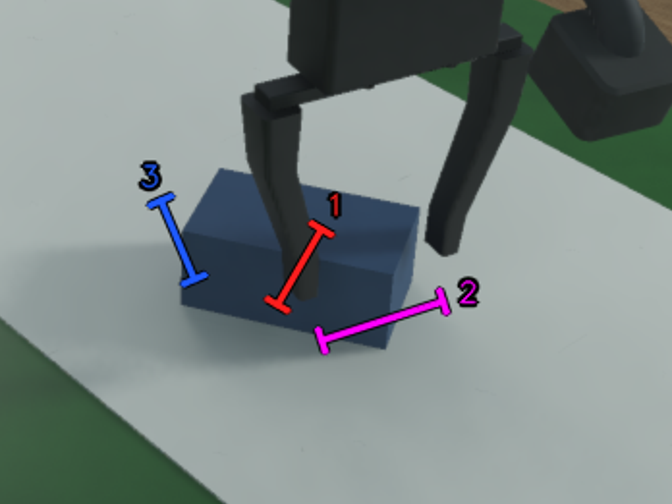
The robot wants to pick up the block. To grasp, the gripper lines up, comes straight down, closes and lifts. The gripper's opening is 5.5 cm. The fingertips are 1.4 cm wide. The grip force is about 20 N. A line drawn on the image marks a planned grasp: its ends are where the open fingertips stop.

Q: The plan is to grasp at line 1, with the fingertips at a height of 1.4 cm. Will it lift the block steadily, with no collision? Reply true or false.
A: true
